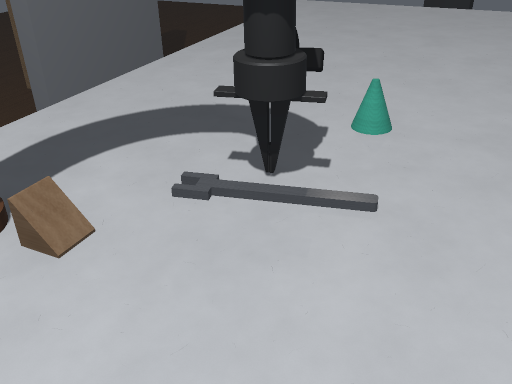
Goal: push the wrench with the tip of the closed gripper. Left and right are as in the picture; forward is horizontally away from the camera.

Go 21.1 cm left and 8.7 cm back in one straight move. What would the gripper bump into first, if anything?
The wrench
